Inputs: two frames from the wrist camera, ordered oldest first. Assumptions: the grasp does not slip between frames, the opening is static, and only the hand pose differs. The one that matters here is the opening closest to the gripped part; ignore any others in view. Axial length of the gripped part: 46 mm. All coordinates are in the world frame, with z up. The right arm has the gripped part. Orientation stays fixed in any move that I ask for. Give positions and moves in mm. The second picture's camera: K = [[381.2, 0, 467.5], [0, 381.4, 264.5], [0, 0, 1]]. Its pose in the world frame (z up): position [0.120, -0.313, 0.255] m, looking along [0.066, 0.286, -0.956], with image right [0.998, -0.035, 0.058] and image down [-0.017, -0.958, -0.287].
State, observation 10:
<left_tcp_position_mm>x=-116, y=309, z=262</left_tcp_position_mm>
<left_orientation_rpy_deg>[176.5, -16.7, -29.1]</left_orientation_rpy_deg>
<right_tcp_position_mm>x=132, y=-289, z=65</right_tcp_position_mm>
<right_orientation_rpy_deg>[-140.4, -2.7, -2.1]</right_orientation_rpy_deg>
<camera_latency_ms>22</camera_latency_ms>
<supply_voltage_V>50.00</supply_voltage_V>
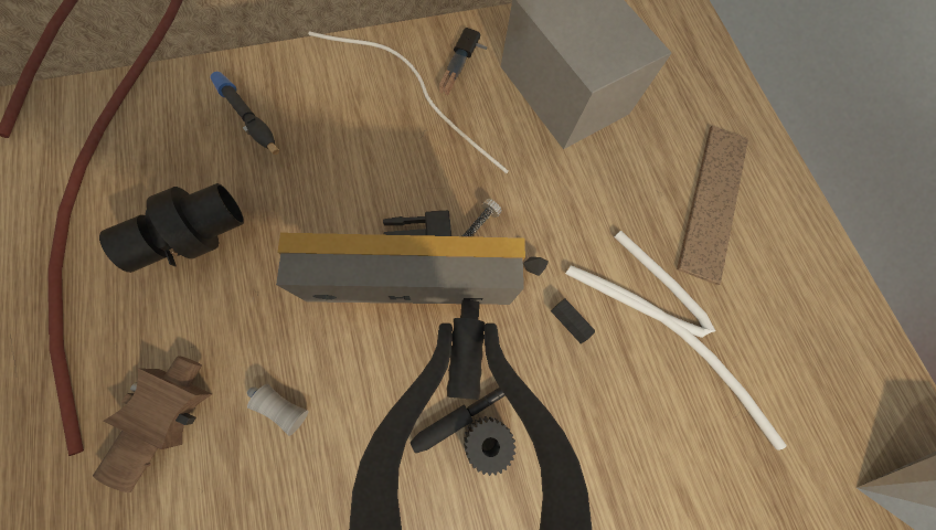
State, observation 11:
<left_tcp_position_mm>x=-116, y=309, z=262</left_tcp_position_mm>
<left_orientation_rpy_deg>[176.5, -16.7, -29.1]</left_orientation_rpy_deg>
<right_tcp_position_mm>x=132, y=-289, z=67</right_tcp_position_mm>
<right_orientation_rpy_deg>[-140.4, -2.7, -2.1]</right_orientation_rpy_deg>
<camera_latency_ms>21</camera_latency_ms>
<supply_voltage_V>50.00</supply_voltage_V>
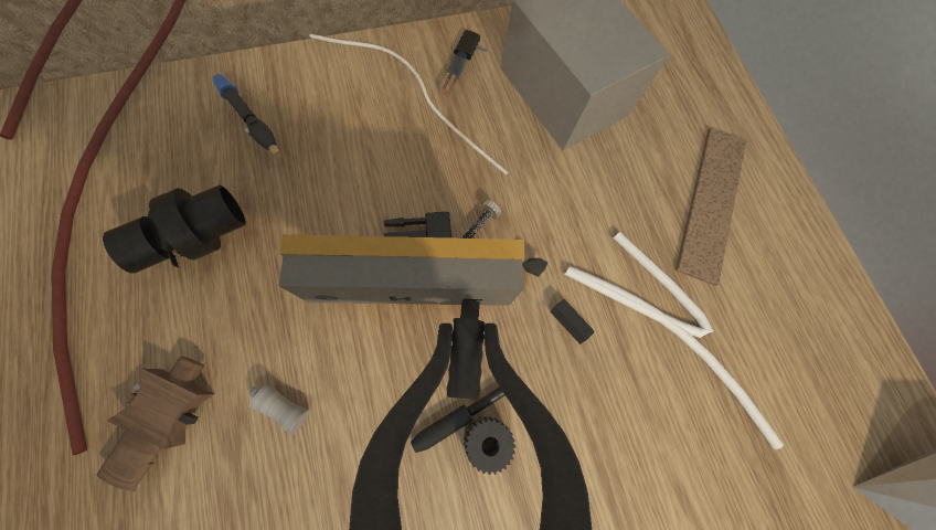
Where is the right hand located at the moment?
x=132, y=-289, z=67

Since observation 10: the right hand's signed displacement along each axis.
x=0, y=0, z=2

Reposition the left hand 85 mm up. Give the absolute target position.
x=-116, y=309, z=347
